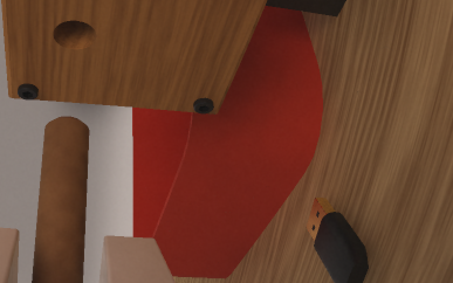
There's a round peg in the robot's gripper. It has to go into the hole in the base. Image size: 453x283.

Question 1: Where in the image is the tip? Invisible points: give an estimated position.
(67, 124)

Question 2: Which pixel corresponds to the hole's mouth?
(74, 35)

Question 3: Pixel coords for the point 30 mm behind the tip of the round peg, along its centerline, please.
(58, 268)

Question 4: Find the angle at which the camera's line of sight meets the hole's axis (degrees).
48 degrees

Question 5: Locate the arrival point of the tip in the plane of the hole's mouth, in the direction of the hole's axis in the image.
(74, 34)

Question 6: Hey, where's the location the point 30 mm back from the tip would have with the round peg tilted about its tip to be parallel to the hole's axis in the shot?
(56, 267)

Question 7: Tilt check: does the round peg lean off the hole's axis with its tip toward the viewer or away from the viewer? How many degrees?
0 degrees

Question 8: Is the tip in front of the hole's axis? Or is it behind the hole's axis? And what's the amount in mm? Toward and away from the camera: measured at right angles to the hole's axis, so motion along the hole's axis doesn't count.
0 mm
